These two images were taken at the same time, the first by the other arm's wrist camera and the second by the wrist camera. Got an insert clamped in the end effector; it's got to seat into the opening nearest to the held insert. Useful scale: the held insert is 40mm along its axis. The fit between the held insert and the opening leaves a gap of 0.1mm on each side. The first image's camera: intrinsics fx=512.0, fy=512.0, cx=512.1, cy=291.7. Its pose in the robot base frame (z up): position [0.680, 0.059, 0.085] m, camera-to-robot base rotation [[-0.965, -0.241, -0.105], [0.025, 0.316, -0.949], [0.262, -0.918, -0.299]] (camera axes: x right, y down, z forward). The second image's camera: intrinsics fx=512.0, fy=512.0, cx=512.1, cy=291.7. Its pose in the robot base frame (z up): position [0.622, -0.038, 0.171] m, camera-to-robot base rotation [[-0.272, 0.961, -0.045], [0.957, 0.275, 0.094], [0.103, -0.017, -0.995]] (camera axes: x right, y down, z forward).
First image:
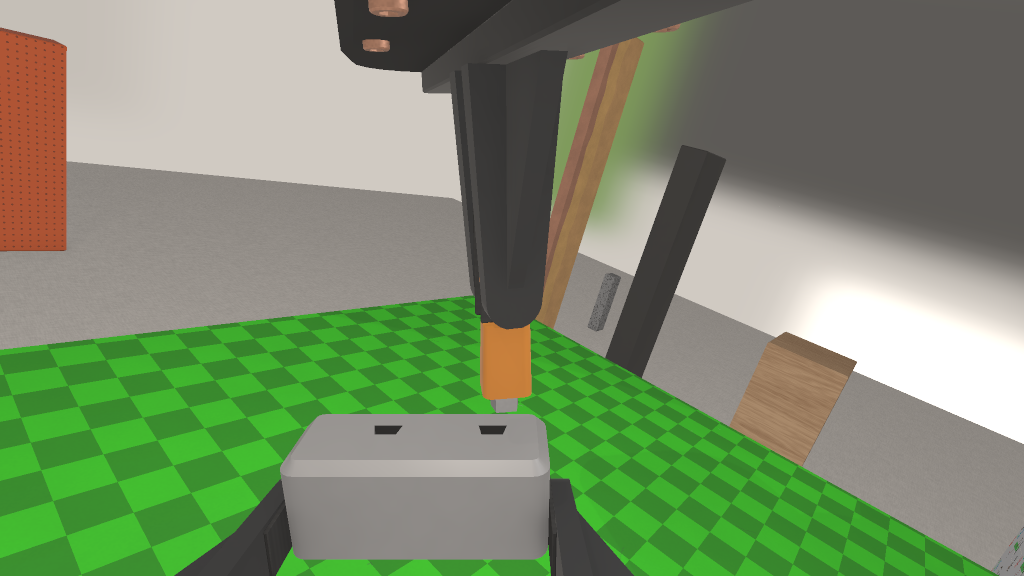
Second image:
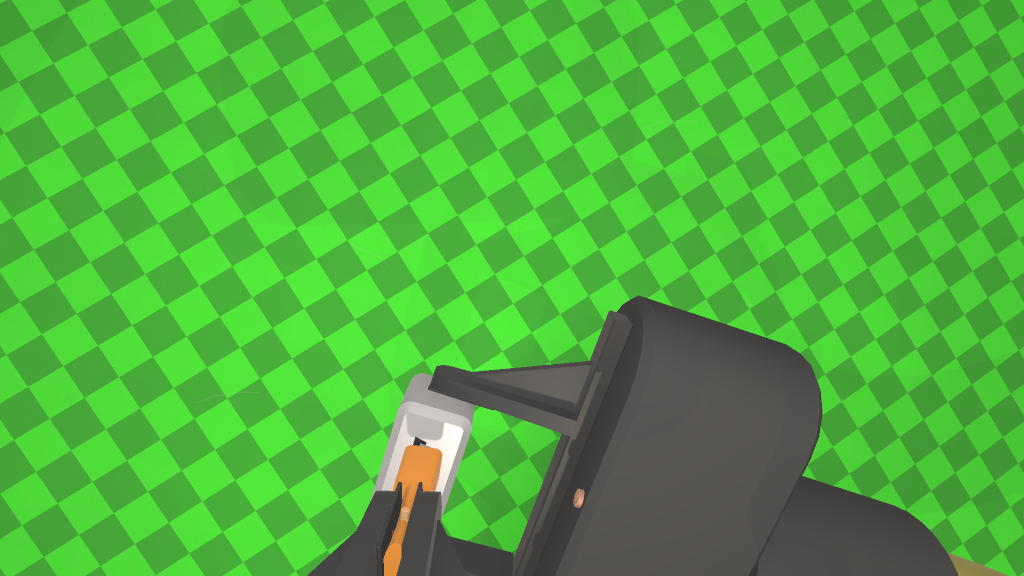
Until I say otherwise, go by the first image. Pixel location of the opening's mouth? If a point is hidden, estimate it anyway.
(492, 429)
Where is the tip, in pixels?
(505, 408)
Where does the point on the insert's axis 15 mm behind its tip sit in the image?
(504, 342)
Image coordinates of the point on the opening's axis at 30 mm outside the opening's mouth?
(490, 299)
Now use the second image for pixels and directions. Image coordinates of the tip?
(424, 453)
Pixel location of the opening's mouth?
(418, 447)
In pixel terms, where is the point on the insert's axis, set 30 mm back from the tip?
(403, 529)
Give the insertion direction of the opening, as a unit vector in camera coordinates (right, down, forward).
[-0.02, -0.23, 0.97]
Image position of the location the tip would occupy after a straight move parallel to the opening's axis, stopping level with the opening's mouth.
(428, 441)
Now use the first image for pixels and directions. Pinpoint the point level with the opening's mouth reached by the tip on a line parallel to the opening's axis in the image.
(505, 435)
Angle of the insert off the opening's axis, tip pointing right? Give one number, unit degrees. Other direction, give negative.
0
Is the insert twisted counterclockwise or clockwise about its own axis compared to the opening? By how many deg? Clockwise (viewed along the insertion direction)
counterclockwise, 8°
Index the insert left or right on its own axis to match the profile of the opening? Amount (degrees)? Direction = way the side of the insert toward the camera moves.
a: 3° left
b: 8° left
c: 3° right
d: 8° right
b
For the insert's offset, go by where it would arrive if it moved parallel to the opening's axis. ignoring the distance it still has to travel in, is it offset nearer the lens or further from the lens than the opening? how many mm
nearer the lens, 2 mm
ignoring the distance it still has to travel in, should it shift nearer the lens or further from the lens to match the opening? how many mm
further from the lens, 2 mm
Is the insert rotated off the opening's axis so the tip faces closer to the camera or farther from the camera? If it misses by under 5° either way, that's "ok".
ok
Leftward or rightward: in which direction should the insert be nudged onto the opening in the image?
Leftward
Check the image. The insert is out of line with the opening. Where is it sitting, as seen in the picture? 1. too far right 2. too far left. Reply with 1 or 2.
1
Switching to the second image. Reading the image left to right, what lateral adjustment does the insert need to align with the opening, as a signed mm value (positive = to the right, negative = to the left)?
-2 mm
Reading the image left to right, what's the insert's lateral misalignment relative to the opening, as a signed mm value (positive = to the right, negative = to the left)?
+2 mm
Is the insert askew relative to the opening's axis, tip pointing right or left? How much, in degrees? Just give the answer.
0°
